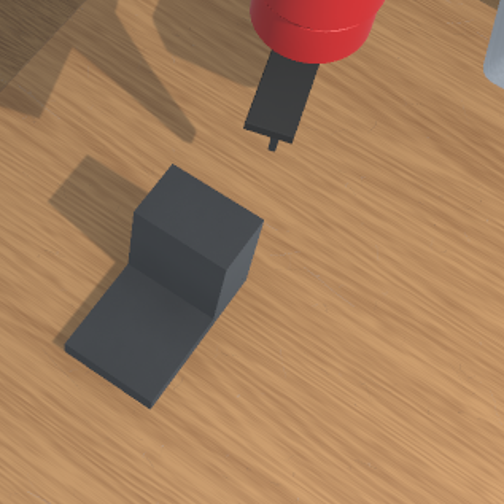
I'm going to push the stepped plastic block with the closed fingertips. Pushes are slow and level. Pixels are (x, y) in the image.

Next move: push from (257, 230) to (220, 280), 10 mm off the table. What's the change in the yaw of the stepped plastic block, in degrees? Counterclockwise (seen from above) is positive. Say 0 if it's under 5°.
-19

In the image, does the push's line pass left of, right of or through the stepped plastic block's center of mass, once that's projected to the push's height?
Right of it

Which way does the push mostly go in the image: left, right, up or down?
down
